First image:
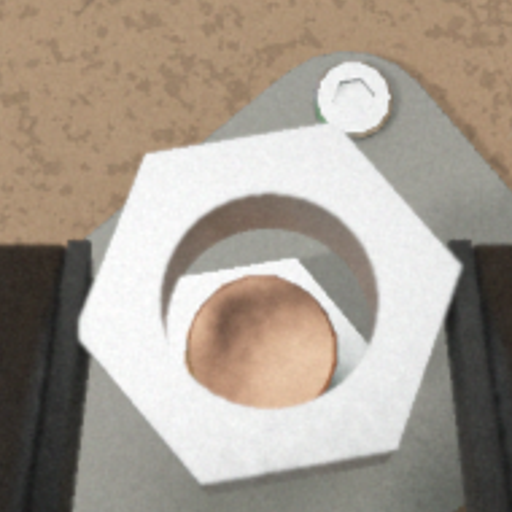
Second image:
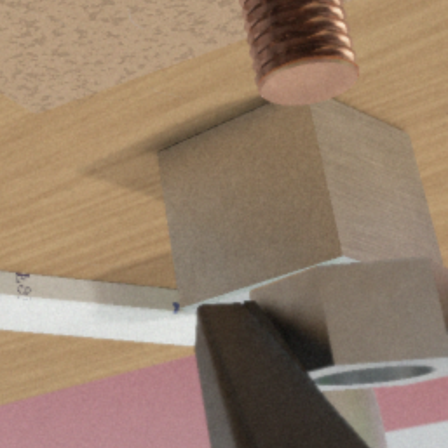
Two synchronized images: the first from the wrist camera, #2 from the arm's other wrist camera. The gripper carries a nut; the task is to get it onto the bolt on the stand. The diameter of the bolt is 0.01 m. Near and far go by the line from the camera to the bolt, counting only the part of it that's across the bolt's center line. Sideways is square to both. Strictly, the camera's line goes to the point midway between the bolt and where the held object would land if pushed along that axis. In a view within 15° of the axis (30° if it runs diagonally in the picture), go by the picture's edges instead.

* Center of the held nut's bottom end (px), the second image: (352, 281)
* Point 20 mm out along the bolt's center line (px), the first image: (269, 328)
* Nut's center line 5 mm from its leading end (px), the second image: (364, 336)
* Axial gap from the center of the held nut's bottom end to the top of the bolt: 20.3 mm
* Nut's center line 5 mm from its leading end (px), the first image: (269, 311)
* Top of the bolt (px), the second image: (308, 84)
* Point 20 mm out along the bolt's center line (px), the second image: (351, 278)
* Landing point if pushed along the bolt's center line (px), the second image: (308, 84)
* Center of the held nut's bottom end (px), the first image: (269, 327)
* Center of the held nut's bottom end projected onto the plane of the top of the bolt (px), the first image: (261, 349)
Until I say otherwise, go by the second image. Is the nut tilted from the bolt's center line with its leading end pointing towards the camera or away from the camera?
Towards
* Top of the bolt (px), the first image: (261, 349)
